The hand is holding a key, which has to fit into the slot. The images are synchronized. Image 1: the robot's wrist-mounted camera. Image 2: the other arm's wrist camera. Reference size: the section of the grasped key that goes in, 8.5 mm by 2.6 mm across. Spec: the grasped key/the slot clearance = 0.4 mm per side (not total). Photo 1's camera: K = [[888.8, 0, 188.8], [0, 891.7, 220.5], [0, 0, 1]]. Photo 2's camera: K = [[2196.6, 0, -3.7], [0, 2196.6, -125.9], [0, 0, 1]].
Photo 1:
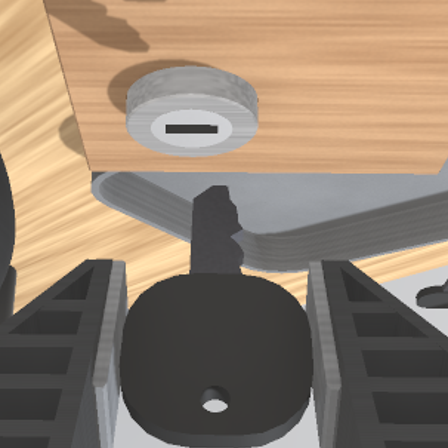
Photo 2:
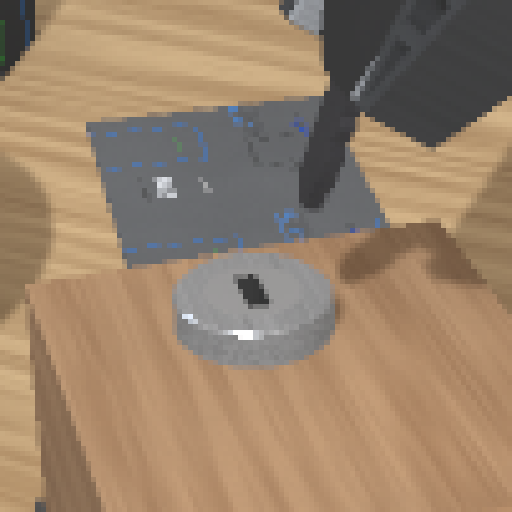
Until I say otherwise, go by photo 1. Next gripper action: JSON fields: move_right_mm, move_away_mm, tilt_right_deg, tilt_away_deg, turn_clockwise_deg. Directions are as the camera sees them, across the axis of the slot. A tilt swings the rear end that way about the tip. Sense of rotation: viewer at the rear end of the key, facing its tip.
{"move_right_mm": -4.9, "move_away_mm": 7.8, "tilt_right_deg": 1, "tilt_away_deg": 20, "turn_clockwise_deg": 1}
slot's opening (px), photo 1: (191, 129)
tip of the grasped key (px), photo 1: (220, 191)
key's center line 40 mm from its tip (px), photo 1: (215, 408)
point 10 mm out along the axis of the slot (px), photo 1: (190, 180)
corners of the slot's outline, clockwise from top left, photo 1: (165, 124), (218, 124), (217, 133), (165, 133)
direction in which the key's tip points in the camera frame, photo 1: [0.04, -0.74, 0.67]
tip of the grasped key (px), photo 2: (309, 206)
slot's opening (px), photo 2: (252, 291)
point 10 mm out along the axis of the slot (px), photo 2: (249, 231)
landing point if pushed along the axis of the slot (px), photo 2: (313, 299)
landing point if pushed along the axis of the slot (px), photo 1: (220, 107)
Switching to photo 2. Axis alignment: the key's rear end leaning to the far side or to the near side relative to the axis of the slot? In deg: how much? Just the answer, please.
far side, 7°
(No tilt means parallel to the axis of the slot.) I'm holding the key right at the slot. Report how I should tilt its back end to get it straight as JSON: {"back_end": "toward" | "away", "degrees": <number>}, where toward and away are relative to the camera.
{"back_end": "toward", "degrees": 7}
